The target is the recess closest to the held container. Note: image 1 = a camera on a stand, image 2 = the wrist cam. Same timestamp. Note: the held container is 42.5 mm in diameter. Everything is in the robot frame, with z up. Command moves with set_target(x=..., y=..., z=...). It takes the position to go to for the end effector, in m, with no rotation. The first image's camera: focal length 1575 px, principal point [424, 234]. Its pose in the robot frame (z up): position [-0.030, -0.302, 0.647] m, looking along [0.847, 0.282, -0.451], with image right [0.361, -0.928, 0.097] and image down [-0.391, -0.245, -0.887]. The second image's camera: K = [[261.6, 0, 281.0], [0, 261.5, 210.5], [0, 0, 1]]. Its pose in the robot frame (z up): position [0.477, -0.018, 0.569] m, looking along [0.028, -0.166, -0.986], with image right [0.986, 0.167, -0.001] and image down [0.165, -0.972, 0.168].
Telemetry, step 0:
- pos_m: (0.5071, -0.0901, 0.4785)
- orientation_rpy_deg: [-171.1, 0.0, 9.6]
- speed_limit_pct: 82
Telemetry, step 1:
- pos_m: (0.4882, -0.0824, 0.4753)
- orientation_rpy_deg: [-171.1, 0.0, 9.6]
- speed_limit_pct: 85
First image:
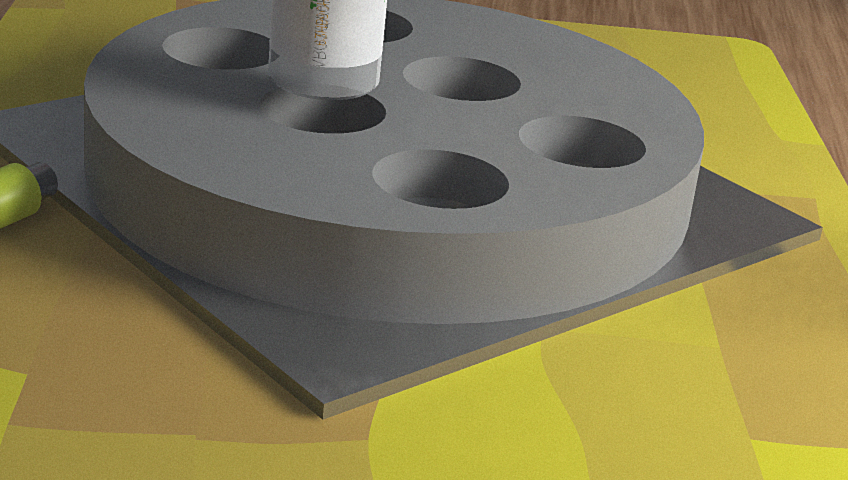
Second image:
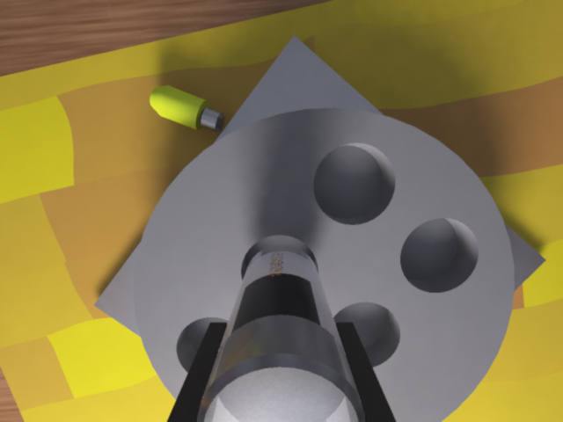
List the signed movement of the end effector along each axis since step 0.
(-0.0189, 0.0077, -0.0032)
